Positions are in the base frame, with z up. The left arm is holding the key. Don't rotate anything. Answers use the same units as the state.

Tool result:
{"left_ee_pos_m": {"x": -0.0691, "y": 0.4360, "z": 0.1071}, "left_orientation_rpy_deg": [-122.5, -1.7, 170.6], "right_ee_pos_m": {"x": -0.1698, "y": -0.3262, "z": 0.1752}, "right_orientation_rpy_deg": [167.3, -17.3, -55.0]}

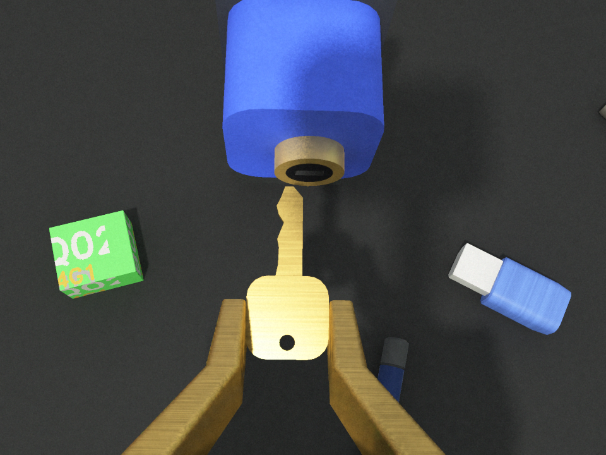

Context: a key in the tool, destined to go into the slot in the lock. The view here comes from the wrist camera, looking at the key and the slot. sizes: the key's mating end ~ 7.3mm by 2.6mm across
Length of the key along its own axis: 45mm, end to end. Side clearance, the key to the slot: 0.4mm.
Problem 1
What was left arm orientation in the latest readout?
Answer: [-122.5, -1.7, 170.6]
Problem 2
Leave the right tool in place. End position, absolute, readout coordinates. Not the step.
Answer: {"x": -0.1698, "y": -0.3262, "z": 0.1752}
